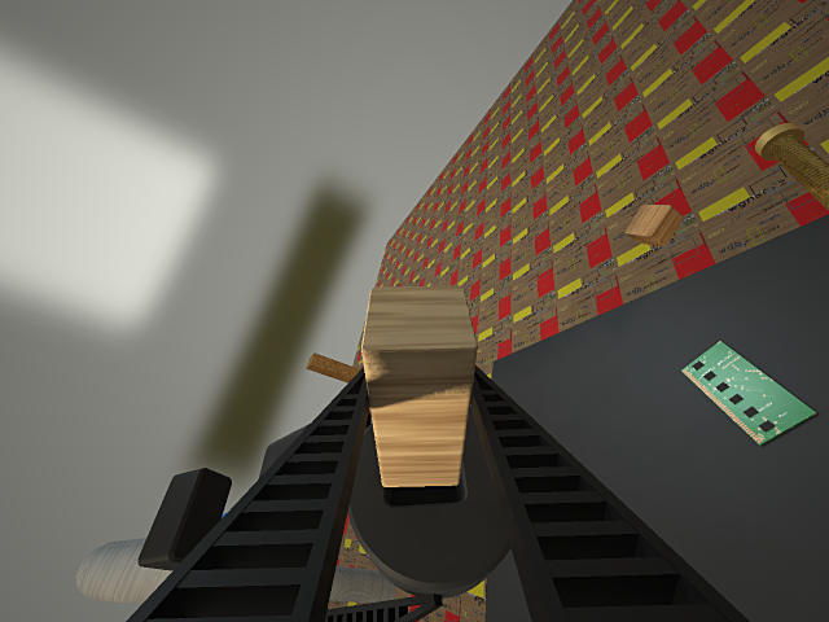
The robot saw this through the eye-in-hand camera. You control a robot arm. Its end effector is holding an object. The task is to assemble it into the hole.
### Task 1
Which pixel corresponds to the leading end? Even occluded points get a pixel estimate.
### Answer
(419, 450)

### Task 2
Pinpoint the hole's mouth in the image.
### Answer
(423, 462)

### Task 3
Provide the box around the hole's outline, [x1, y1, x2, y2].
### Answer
[386, 424, 466, 506]

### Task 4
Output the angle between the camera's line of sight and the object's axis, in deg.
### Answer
30

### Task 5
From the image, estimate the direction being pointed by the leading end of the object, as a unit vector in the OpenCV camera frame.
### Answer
[0.02, 0.80, 0.60]

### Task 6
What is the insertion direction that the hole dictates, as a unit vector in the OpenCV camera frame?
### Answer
[0.03, 0.71, 0.71]

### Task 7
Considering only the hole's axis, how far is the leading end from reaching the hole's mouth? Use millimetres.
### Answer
20 mm

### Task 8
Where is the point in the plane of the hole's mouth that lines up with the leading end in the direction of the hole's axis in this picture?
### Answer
(420, 467)

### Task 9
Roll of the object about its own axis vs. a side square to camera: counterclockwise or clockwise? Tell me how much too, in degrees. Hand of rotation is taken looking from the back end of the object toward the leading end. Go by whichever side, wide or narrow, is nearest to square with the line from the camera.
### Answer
1° counterclockwise

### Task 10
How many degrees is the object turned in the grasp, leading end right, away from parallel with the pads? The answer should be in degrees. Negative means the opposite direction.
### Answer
-1

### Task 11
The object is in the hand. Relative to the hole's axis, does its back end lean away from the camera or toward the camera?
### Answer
Away

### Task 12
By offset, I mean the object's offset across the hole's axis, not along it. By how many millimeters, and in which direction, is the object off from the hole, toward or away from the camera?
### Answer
2 mm toward the camera

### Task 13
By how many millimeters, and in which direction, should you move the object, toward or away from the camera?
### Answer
2 mm away from the camera

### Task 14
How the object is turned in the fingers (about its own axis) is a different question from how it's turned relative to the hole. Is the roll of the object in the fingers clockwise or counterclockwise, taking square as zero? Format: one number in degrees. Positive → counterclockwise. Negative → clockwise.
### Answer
0

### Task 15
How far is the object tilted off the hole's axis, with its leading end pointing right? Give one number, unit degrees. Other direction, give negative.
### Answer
-1

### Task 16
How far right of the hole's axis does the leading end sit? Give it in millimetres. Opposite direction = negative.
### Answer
-2

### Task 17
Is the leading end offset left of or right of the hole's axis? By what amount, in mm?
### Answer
2 mm left
